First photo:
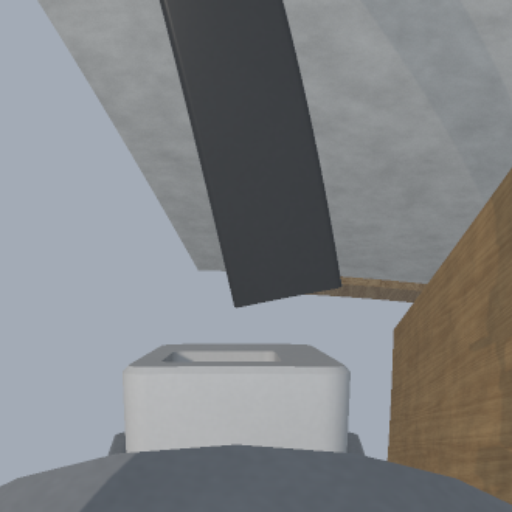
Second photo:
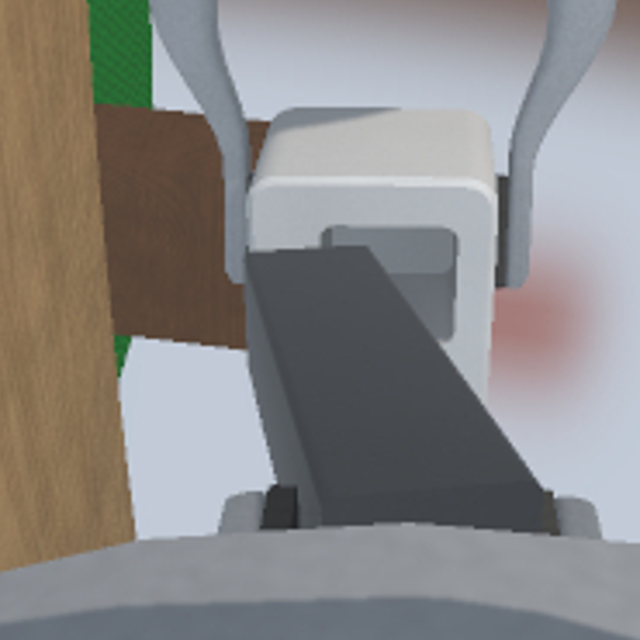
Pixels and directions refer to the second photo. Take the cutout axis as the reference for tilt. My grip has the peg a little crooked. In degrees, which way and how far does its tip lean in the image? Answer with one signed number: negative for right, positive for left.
11°

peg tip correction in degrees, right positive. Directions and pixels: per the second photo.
11

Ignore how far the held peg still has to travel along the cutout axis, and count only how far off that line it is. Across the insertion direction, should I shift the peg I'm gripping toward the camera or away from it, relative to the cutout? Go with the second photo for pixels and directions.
I should shift it away from the camera.

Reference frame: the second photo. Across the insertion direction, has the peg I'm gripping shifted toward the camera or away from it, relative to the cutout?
It has shifted toward the camera.

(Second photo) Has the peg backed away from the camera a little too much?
No

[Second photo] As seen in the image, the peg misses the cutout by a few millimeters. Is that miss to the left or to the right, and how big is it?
To the left, 9.4 mm

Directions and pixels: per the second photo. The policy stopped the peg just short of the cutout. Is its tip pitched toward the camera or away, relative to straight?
Its tip is pitched away from the camera.

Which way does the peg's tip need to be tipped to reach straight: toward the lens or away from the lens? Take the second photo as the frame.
Toward the lens, by 15°.
